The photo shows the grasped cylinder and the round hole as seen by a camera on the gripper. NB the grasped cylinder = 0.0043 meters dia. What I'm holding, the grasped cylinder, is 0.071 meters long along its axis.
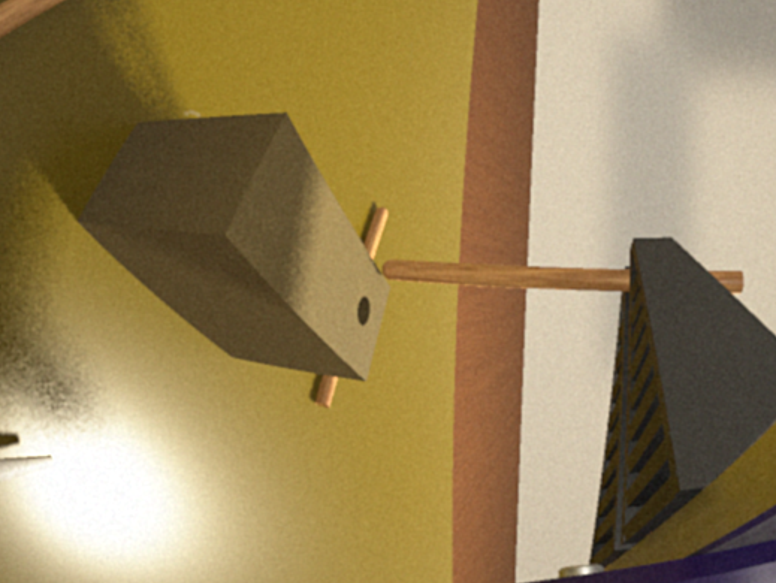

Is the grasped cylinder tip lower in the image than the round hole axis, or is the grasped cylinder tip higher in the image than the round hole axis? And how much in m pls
higher, 0.009 m
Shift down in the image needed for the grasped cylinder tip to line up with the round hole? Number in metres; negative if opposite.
0.009
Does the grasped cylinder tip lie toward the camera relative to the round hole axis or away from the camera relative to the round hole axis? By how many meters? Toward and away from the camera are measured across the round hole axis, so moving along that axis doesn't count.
away, 0.007 m
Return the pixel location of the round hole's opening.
(363, 310)
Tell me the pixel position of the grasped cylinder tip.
(382, 269)
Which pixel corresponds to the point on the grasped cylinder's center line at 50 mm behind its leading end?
(634, 280)
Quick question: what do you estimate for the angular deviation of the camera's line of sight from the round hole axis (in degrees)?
64°
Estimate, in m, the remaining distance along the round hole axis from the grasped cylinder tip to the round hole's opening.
0.000 m
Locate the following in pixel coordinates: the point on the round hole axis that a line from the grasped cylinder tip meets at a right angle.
(364, 310)
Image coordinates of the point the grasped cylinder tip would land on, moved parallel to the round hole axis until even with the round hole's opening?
(382, 269)
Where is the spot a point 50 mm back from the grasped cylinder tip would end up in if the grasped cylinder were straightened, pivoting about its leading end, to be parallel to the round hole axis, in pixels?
(634, 280)
